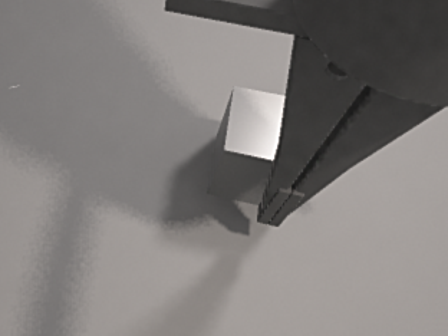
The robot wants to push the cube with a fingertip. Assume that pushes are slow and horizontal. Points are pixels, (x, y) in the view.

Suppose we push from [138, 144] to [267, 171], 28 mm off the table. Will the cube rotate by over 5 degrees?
Yes
